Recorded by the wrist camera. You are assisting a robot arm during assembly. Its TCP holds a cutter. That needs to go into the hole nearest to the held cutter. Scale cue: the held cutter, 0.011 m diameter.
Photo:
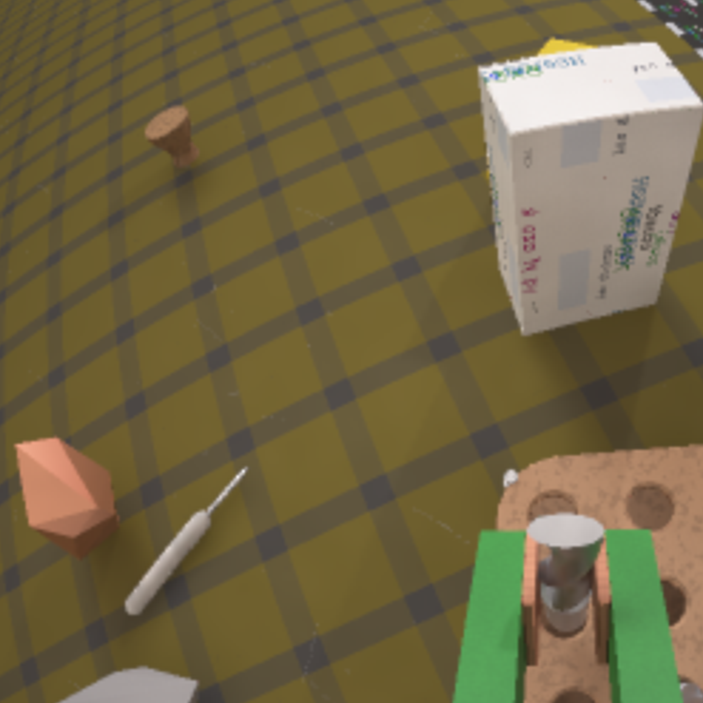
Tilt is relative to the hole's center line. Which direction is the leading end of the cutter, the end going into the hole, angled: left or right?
right
